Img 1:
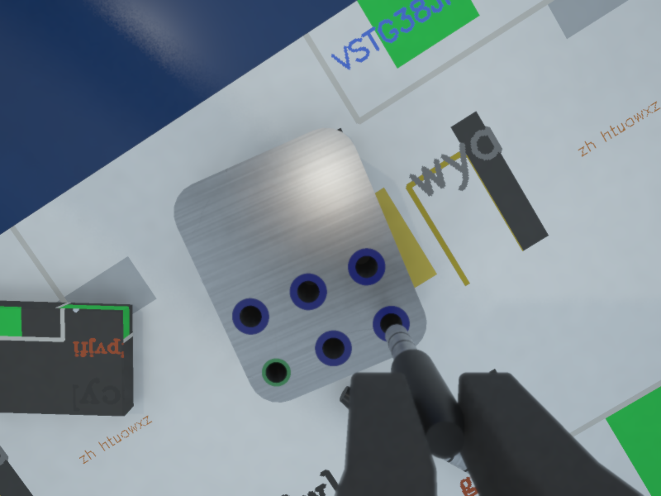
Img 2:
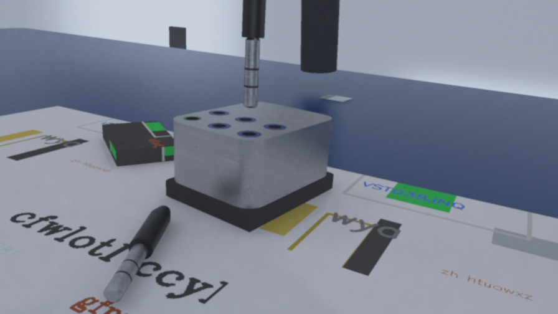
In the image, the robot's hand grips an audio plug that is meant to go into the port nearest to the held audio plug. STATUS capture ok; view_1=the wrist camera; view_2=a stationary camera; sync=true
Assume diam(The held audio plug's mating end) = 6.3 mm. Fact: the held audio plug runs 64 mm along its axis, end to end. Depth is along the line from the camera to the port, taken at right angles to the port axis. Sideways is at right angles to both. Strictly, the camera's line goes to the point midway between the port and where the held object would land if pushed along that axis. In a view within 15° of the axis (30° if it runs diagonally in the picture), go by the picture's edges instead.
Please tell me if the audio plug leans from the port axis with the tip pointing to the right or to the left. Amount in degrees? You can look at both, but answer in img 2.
0°
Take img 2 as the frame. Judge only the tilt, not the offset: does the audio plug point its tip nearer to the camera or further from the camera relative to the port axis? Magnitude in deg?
0°
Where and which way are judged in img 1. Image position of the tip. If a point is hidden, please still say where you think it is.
(396, 334)
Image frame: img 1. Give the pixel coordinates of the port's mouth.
(391, 324)
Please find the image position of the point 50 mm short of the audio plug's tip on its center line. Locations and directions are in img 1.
(428, 405)
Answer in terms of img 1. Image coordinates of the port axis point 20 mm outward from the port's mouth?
(399, 342)
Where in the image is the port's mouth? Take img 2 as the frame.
(249, 134)
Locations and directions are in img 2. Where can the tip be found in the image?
(250, 107)
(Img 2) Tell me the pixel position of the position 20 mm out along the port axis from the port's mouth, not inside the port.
(250, 90)
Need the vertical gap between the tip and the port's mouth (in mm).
12.4 mm
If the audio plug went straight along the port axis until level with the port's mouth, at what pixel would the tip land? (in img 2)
(249, 134)
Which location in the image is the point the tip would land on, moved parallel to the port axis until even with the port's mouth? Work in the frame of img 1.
(391, 323)
